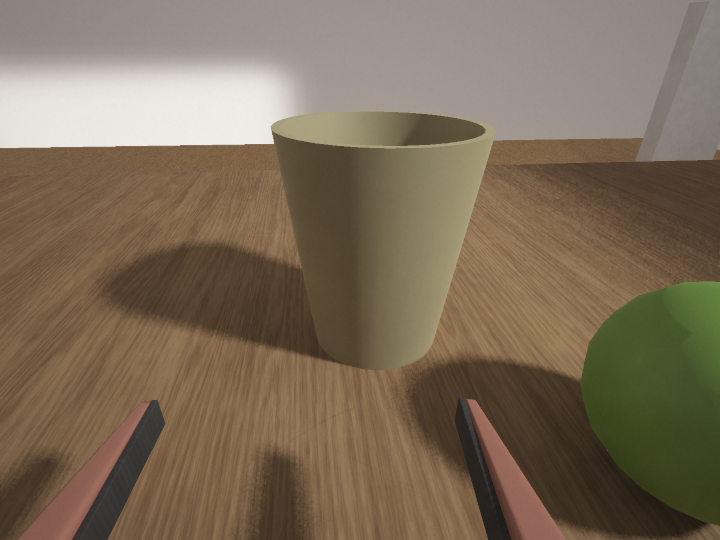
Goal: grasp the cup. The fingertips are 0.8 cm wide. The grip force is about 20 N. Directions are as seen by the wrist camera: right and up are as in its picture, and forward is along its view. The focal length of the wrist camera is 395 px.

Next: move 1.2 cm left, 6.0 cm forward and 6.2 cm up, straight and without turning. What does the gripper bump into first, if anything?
The cup

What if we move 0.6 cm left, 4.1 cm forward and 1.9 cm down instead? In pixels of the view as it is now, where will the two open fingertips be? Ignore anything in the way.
(203, 422) and (409, 420)

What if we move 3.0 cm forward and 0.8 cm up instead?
(208, 353) and (433, 351)
